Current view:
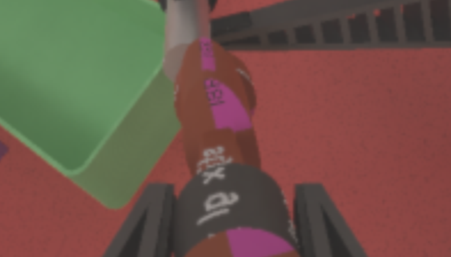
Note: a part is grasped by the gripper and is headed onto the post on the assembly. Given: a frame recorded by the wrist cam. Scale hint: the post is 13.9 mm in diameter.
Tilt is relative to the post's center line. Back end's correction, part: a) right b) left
b
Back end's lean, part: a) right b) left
a
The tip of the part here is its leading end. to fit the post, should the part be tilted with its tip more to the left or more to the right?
right
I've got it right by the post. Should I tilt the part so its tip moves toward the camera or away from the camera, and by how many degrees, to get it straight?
Tip toward the camera, 8°
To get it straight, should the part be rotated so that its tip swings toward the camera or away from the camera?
Toward the camera
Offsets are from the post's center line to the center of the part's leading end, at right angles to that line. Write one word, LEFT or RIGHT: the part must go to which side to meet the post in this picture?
LEFT
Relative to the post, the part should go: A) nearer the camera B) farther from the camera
A
